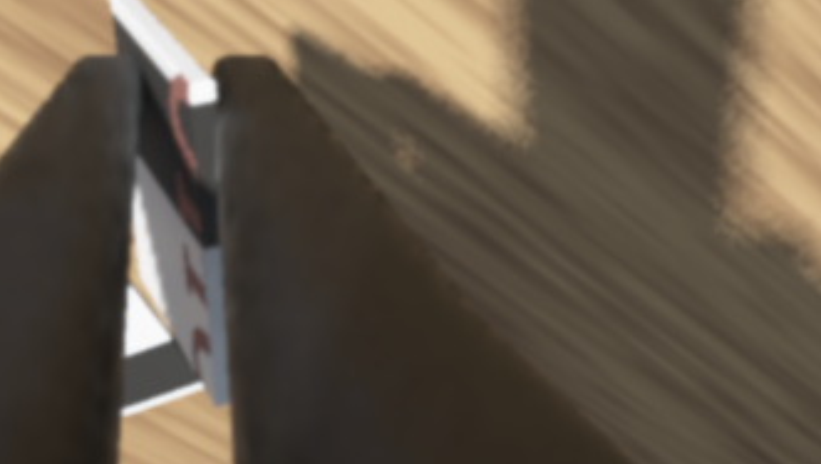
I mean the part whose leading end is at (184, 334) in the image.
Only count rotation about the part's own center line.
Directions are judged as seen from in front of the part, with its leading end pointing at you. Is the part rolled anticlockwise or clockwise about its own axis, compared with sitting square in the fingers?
clockwise
